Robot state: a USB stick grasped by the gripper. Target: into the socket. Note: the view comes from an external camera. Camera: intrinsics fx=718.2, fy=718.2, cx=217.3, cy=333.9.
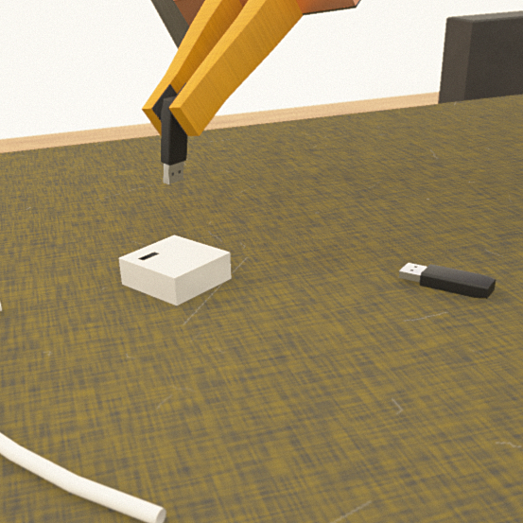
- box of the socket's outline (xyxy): [137, 251, 160, 260]
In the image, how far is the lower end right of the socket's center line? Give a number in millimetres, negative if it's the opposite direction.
17.4
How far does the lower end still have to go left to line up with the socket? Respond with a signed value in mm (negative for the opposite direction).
17.4
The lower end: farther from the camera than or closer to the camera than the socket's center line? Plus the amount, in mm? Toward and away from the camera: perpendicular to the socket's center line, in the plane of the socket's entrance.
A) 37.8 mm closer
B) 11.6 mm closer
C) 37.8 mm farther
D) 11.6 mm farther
C
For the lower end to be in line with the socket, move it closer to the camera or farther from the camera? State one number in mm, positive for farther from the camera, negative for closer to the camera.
-37.8
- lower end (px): (173, 181)
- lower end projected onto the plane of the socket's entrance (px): (177, 229)
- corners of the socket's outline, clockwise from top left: (137, 258), (154, 251), (160, 253), (143, 260)
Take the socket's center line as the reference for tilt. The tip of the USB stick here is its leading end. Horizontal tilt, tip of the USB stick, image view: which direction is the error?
Left
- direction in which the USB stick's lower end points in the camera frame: [-0.06, 0.82, 0.57]
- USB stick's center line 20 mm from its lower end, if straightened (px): (170, 146)
